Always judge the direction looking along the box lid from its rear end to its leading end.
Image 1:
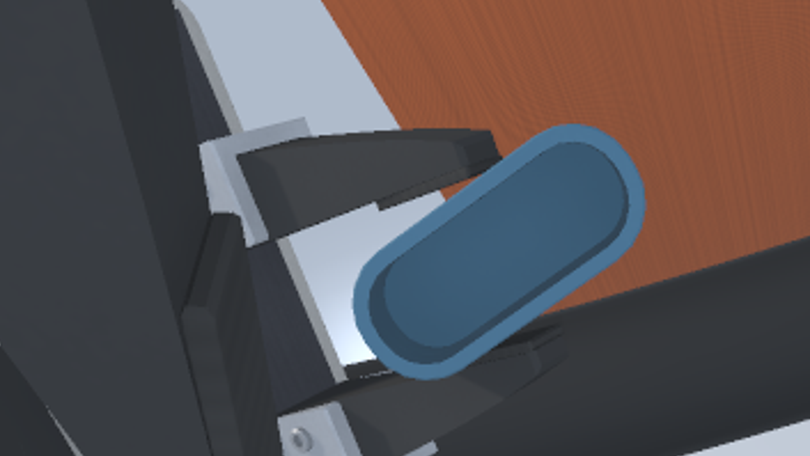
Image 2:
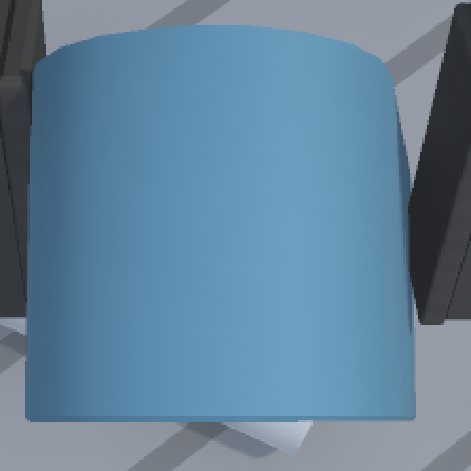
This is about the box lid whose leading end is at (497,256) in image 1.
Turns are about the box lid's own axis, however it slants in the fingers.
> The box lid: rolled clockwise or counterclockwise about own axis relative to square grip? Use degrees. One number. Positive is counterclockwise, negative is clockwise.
-15
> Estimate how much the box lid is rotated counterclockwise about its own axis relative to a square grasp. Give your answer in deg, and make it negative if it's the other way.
-15
